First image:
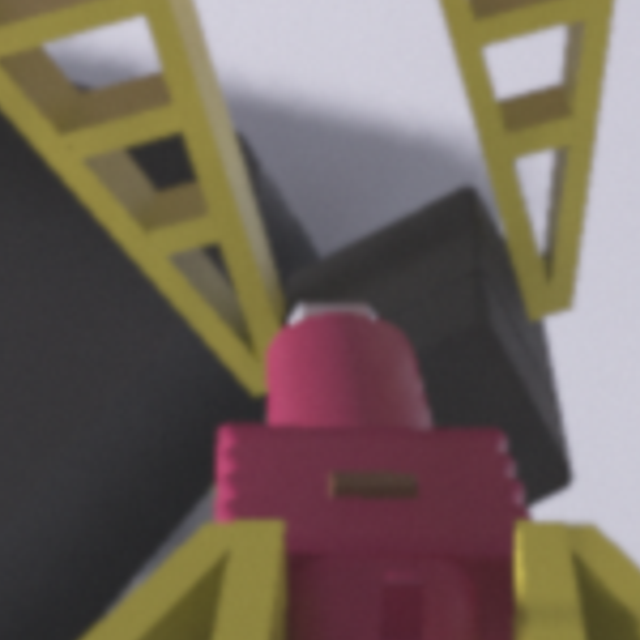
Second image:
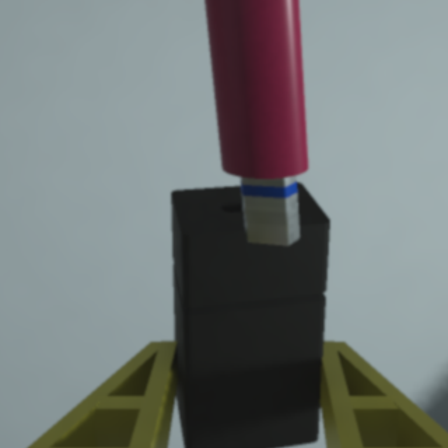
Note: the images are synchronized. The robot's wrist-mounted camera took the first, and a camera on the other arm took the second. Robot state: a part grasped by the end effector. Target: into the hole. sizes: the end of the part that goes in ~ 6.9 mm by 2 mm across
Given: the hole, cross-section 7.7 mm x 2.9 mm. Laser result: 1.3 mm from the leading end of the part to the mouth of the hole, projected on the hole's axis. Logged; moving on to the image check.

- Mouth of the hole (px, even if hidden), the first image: (417, 458)
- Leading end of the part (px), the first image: (334, 317)
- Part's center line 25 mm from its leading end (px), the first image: (352, 440)
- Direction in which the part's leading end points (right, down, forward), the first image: [-0.07, -0.10, 0.99]
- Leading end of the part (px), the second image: (270, 240)
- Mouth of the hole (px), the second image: (247, 205)
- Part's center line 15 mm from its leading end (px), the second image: (260, 120)
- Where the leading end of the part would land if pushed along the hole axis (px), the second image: (270, 250)
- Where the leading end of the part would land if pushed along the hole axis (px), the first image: (334, 311)
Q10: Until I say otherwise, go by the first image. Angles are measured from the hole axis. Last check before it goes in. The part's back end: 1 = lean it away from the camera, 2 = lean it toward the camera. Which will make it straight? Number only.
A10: 1
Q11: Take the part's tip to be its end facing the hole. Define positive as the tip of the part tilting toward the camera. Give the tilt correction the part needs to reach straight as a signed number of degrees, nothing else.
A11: 3
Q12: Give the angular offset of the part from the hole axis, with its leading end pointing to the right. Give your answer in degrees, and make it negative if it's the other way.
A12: -5
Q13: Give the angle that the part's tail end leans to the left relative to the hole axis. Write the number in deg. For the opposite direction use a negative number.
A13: -5
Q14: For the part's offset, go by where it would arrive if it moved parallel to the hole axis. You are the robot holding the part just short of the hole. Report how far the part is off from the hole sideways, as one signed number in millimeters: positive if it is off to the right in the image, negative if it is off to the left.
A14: -7 mm
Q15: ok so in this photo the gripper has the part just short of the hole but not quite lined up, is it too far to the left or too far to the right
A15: too far to the left
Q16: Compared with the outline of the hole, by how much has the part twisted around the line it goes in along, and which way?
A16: Clockwise, 31°.
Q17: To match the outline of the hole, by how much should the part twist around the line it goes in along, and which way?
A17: Anticlockwise, 31°.
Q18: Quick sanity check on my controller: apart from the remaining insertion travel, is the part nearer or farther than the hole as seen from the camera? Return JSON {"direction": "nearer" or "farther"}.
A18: {"direction": "nearer"}
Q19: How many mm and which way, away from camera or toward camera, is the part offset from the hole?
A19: 11 mm toward the camera.
